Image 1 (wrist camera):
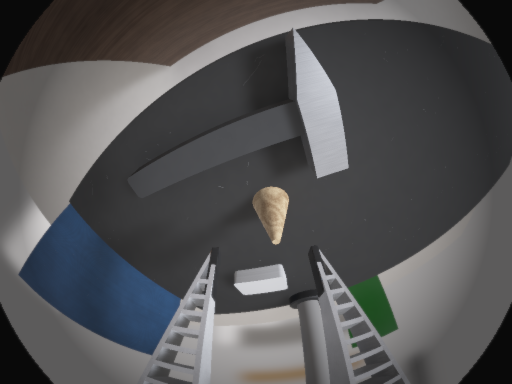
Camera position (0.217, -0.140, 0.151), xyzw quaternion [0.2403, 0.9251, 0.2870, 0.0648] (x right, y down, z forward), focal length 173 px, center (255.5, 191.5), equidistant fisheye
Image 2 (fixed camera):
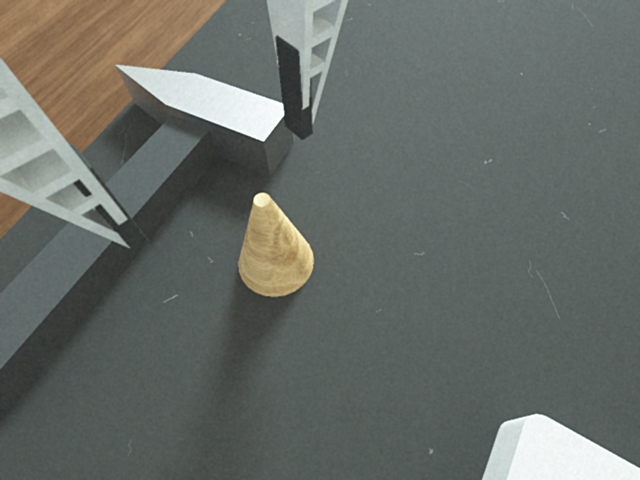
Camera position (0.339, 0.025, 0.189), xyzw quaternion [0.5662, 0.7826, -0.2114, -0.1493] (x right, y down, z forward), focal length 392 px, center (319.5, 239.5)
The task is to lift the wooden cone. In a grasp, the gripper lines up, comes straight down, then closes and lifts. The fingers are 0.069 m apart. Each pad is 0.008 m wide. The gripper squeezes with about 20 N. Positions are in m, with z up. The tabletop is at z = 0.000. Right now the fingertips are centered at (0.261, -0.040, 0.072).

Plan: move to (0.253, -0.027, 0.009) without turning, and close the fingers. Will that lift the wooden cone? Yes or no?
Yes
